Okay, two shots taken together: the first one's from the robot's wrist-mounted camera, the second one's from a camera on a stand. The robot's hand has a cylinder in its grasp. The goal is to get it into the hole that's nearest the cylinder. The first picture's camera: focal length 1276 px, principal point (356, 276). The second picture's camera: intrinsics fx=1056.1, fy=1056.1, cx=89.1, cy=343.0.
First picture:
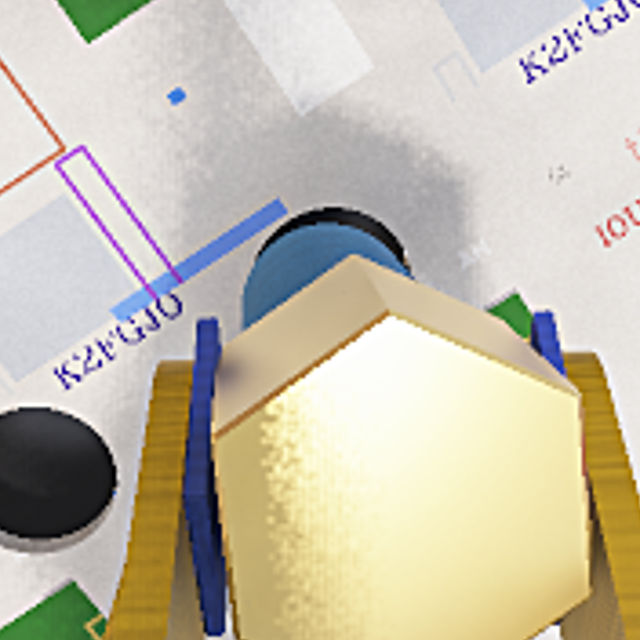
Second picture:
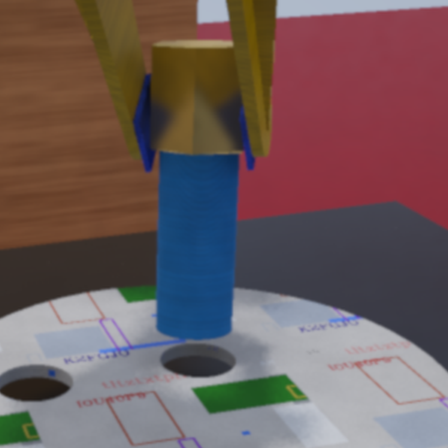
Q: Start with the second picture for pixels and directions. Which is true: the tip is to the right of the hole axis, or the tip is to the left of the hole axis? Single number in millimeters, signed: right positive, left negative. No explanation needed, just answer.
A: -1.9
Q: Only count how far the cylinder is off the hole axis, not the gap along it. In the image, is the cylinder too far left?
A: Yes
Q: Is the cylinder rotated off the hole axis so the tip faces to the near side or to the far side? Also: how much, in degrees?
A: 7 degrees to the near side
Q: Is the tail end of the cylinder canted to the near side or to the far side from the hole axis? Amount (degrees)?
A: 7 degrees to the far side
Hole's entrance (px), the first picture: (331, 287)
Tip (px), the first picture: (327, 308)
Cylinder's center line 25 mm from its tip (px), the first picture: (339, 341)
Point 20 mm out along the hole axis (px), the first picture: (345, 324)
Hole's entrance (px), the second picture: (197, 359)
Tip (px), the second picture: (193, 327)
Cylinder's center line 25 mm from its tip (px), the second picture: (196, 258)
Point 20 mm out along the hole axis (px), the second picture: (199, 308)
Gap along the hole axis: 12.3 mm
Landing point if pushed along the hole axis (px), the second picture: (192, 359)
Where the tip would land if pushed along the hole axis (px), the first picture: (319, 286)
